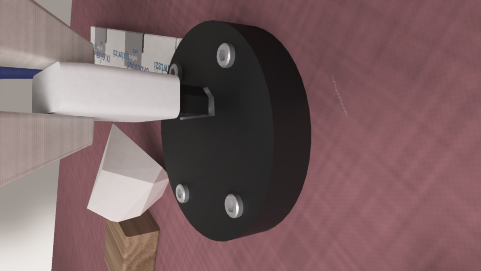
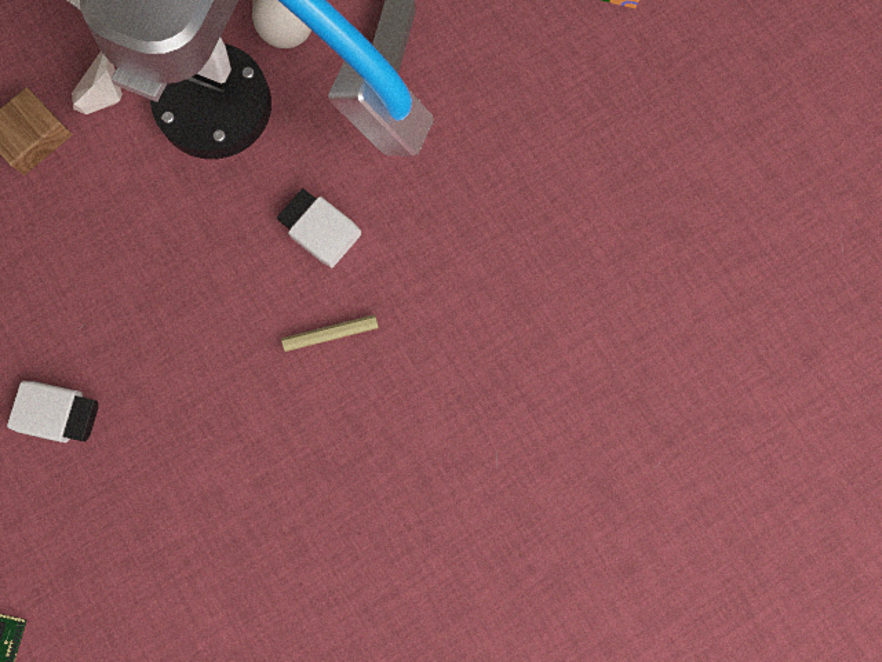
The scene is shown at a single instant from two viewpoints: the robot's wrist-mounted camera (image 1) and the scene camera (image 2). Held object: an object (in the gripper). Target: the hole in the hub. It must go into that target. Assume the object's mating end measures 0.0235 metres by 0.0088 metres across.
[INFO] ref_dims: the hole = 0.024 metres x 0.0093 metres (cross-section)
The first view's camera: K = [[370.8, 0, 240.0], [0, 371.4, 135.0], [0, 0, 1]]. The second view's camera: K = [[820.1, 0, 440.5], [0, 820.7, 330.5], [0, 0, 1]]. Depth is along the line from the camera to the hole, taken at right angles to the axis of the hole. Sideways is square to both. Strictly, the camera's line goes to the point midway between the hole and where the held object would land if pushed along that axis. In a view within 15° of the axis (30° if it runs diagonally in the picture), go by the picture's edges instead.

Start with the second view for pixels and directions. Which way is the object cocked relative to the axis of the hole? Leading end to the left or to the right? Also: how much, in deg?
Left, 7°

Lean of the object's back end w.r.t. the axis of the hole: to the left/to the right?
Right

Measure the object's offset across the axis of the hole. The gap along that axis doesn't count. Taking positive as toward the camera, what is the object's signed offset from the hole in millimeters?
+0.8 mm

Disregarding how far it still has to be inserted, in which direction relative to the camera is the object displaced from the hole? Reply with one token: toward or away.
toward
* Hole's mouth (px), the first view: (195,104)
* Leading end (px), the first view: (187,103)
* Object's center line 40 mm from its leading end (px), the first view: (54,92)
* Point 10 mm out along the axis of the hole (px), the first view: (167,104)
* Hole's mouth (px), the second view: (207,79)
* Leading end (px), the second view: (207,76)
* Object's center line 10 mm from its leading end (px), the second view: (205,67)
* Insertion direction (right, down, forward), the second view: [0.01, 0.19, 0.98]
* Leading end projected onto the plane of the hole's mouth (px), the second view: (209,79)
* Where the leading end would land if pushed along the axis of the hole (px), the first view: (197,103)

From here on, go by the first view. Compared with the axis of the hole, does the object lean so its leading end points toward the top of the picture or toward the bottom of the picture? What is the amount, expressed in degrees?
Down, 4°

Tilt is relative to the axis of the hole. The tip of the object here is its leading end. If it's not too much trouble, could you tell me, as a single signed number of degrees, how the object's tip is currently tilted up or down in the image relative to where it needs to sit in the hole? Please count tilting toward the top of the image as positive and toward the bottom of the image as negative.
-4°

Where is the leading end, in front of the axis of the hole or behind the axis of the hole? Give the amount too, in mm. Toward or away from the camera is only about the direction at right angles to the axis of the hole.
In front, 1.1 mm
